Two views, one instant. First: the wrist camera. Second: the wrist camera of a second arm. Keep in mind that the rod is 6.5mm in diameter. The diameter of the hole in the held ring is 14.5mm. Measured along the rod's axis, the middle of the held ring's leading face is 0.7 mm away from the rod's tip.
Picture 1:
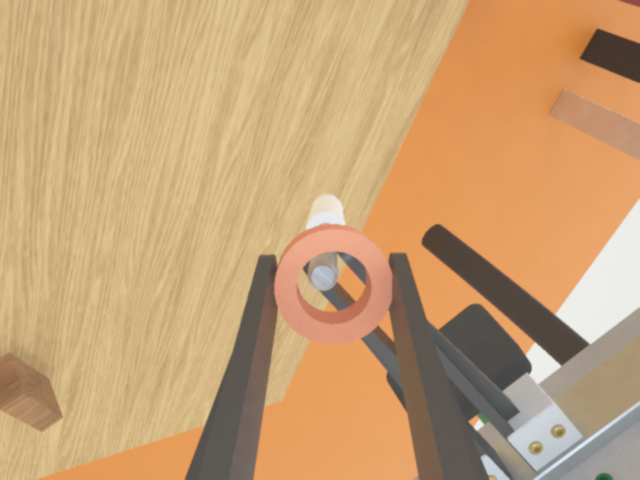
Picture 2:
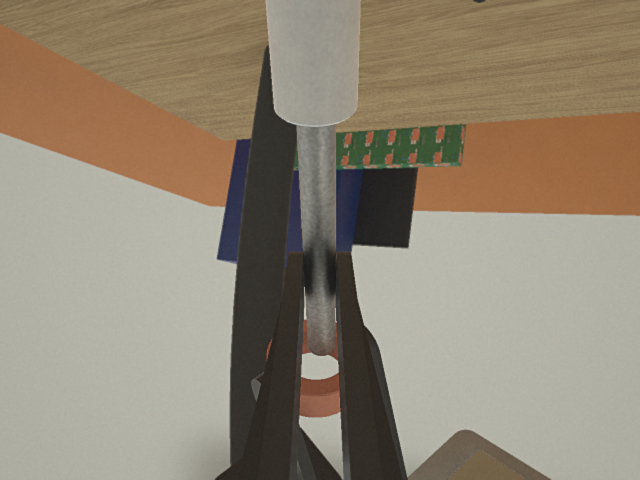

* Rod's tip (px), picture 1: (322, 276)
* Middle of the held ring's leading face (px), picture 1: (331, 278)
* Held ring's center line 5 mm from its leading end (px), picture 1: (333, 284)
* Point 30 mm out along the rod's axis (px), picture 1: (319, 324)
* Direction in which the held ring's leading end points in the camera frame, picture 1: [-0.03, -0.17, 0.99]
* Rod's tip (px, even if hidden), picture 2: (321, 347)
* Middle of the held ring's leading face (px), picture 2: (315, 353)
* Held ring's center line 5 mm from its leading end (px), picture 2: (315, 367)
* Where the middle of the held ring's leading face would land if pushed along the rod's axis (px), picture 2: (315, 351)
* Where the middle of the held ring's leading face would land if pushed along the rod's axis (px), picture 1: (331, 277)
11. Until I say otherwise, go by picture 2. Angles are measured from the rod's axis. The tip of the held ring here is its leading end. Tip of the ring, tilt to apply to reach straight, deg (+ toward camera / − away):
2°
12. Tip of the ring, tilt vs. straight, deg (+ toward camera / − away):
-2°
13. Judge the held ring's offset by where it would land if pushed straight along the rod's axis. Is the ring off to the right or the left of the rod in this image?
The left
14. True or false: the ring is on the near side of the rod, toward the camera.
True
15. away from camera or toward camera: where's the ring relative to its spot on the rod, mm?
toward camera, 1.3 mm
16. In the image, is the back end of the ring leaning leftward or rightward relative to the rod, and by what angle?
Leftward, 3°
